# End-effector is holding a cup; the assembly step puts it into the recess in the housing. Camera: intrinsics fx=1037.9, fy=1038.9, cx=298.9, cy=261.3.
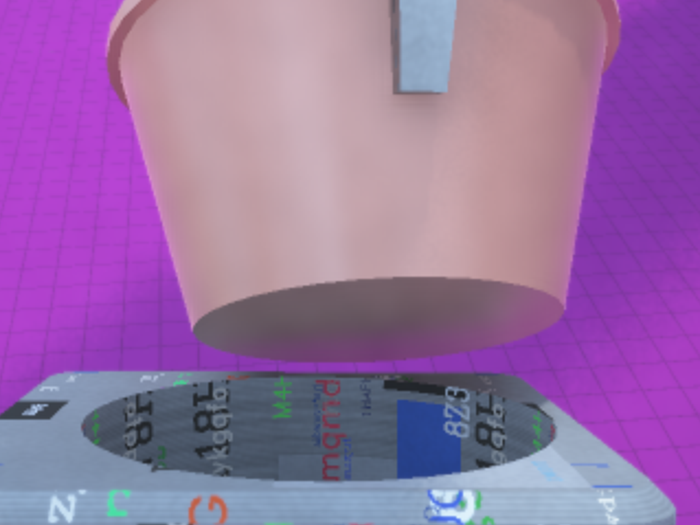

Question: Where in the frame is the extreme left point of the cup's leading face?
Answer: (195, 335)

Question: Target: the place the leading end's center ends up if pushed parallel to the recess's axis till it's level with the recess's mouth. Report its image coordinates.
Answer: (376, 391)

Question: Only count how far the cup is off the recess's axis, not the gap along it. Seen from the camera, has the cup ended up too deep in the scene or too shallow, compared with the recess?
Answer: Too deep

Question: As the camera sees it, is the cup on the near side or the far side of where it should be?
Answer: the far side

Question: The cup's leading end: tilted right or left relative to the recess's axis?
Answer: right

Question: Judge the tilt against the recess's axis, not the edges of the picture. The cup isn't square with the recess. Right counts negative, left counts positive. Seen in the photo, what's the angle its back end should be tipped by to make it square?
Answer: -4°

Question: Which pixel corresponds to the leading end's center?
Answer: (376, 327)

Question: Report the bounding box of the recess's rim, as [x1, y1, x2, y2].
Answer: [81, 377, 555, 481]

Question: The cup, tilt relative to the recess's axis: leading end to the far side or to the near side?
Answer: near side

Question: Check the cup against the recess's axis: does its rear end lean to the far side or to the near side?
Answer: far side

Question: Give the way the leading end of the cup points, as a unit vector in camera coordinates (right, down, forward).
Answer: [0.04, 0.96, -0.29]

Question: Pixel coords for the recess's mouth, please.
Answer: (318, 417)

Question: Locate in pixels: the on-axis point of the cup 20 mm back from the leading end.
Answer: (366, 164)
